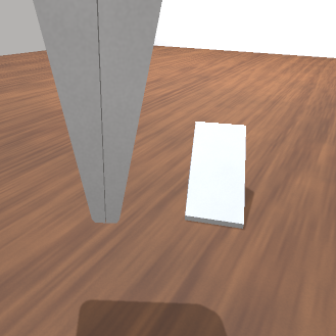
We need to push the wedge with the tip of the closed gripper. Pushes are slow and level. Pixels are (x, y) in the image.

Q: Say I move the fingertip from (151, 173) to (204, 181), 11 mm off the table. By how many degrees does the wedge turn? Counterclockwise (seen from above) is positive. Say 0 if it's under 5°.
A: 17
